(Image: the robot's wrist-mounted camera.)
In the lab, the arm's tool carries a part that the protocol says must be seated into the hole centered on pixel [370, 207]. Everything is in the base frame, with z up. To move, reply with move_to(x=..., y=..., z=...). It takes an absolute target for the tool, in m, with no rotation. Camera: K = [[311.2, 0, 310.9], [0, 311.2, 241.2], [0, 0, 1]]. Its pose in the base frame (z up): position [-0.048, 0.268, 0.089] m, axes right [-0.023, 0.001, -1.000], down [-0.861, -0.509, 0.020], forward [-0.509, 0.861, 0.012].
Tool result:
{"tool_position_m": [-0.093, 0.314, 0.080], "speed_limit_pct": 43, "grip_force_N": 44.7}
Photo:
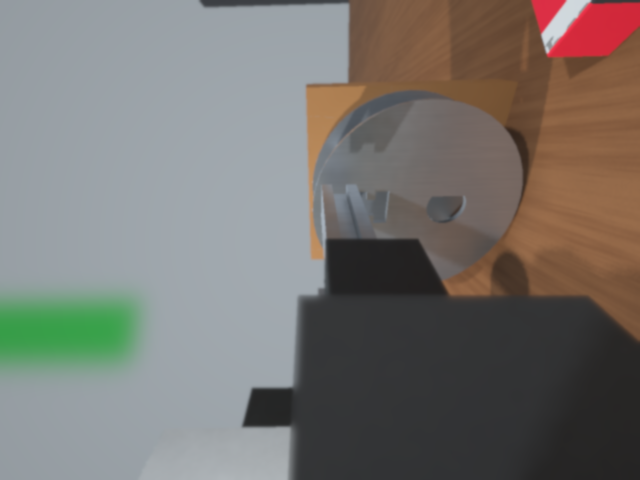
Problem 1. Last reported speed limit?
43%

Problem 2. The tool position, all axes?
[-0.093, 0.314, 0.080]

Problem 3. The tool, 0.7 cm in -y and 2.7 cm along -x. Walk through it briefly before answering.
Now at [-0.093, 0.314, 0.080]
Move by [-0.027, -0.007, 0.000]
x: -0.093 - 0.027 = -0.120
y: 0.314 - 0.007 = 0.307
z: 0.080 + 0.000 = 0.080
So: move_to(x=-0.120, y=0.307, z=0.080)
